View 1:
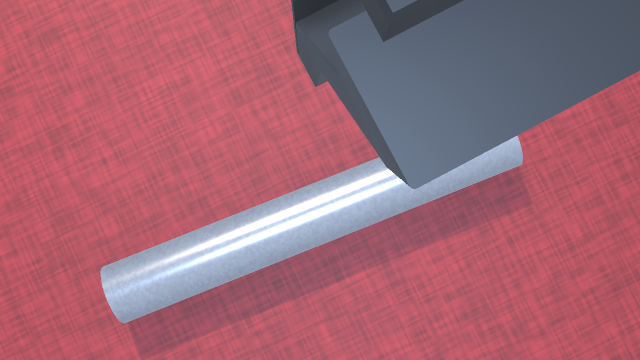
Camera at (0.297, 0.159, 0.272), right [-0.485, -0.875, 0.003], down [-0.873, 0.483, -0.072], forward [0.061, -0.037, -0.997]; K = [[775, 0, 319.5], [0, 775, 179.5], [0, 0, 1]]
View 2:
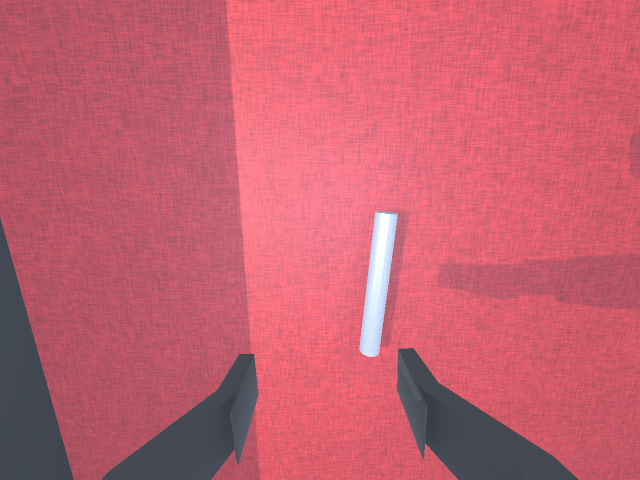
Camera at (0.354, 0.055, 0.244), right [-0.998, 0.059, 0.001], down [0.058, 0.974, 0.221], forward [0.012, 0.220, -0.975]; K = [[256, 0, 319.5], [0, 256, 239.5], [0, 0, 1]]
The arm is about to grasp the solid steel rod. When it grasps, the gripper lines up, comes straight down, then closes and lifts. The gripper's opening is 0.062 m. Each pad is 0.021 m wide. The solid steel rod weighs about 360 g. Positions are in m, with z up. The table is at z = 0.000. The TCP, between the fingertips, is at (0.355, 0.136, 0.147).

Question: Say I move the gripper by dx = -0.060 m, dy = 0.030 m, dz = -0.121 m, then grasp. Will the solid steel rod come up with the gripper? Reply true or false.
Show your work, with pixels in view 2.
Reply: Open fingertips: (356, 302) and (423, 300)
Their height above the table: 0.027 m
Way in: clear.
Between the pads: nothing. They close 0.006 m short of it.
Answer: false

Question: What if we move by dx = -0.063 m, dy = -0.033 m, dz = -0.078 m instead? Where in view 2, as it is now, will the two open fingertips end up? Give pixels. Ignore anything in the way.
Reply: (366, 248) and (453, 245)

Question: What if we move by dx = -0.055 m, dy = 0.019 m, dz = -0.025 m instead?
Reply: (370, 365) and (483, 361)
